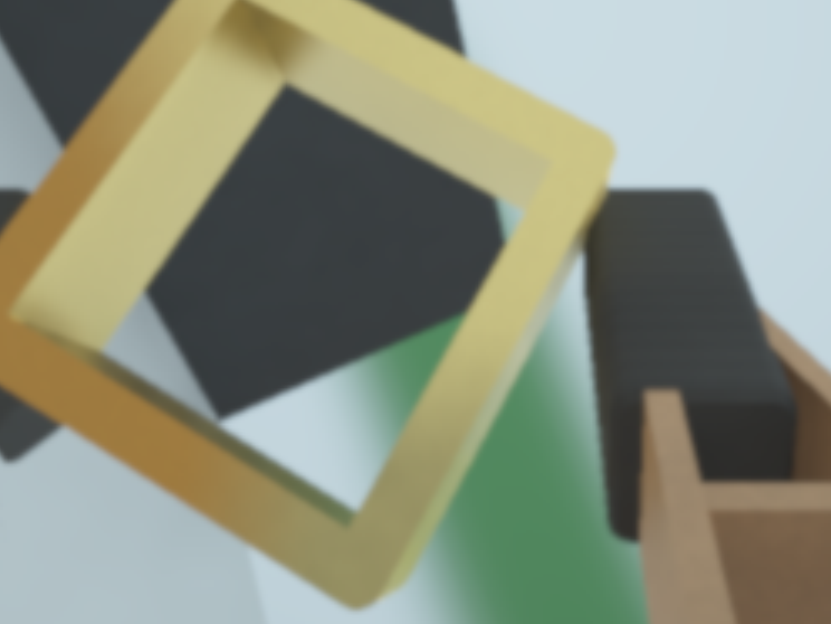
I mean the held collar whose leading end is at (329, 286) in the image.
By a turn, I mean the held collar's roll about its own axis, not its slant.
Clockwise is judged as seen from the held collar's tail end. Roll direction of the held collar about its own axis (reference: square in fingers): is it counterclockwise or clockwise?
clockwise

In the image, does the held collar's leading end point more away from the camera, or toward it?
away

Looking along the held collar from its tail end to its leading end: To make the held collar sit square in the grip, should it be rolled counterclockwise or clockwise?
counterclockwise

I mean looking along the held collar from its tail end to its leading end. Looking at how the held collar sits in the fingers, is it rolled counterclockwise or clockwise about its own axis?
clockwise
